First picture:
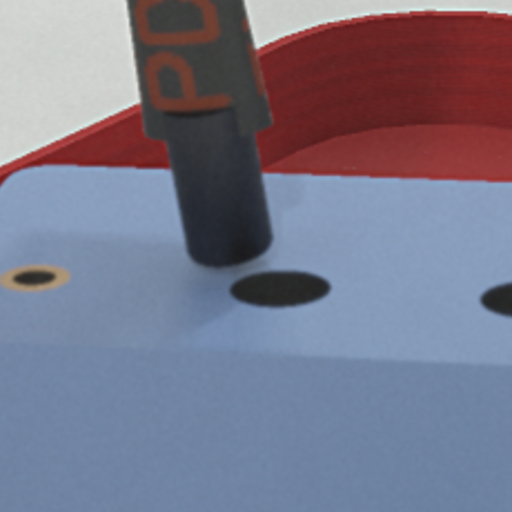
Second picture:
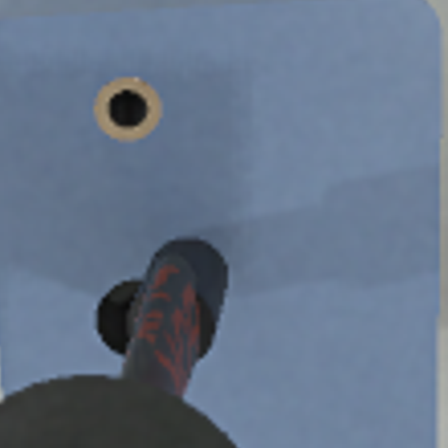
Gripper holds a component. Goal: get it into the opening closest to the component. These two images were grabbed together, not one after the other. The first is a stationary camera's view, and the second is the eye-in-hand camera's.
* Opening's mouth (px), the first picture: x=280, y=288
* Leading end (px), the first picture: x=230, y=247
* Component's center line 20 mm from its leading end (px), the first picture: x=194, y=50
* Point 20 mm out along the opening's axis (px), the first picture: x=275, y=77
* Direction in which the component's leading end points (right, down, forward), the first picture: [0.13, 0.92, 0.37]
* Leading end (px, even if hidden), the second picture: x=188, y=274
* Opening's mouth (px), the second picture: x=140, y=319
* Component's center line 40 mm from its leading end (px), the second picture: x=133, y=437
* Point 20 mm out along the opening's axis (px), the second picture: x=142, y=416
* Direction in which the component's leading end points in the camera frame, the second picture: [0.19, -0.24, 0.95]
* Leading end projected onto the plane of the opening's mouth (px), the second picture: x=188, y=267
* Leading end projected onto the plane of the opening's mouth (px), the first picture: x=231, y=265
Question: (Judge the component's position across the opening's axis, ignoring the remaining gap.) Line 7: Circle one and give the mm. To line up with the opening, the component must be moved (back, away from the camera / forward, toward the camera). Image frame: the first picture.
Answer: Forward, toward the camera, 6.2 mm
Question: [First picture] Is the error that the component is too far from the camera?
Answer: Yes
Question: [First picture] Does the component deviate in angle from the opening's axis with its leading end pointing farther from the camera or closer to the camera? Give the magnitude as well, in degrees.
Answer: Farther, 6 deg
